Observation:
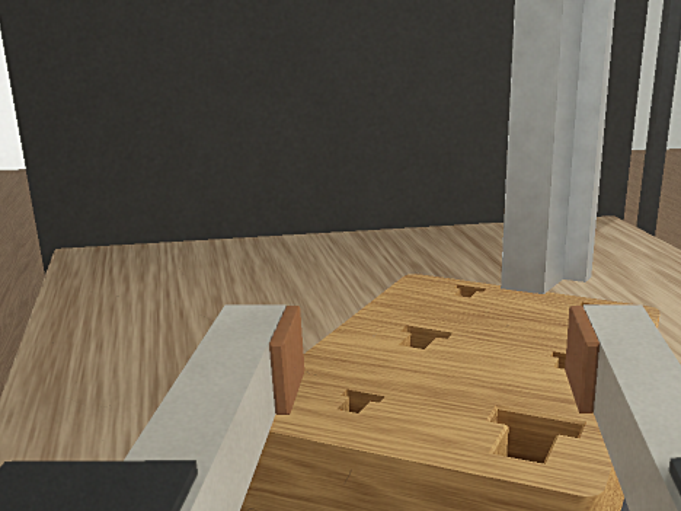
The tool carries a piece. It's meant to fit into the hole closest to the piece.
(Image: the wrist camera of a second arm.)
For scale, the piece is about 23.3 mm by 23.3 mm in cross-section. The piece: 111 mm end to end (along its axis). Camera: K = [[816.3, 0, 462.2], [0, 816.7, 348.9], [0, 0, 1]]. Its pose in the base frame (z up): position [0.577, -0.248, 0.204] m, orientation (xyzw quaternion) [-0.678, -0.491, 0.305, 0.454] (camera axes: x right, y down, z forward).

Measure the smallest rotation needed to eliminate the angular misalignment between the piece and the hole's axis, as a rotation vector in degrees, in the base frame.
[2, 4, 0]

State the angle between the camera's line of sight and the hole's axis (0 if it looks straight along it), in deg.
61°

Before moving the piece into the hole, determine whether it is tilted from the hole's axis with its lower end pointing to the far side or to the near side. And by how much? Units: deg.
Near side, 5°

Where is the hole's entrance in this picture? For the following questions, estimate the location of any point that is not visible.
(529, 434)

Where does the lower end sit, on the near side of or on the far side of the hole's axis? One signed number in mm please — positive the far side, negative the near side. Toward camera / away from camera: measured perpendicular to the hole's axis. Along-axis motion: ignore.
-5.4

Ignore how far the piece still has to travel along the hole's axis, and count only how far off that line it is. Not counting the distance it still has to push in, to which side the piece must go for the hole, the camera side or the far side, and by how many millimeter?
To the far side, 5.4 mm.

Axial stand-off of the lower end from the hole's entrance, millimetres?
48.5 mm

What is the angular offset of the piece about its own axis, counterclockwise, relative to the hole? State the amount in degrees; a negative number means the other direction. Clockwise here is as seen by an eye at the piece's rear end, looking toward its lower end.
-4

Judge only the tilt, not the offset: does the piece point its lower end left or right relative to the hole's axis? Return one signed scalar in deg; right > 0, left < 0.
0

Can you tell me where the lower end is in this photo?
(536, 281)

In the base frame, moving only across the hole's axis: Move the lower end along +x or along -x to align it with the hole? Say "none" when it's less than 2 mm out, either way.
-x

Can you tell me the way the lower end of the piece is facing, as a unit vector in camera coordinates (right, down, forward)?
[-0.03, 0.95, 0.32]

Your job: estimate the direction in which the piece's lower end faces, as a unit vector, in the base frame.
[0.08, -0.03, -1.00]

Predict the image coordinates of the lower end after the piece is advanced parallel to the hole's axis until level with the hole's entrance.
(524, 443)

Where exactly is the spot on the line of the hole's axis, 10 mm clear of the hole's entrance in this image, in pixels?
(531, 403)

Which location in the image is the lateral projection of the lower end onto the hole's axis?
(541, 275)
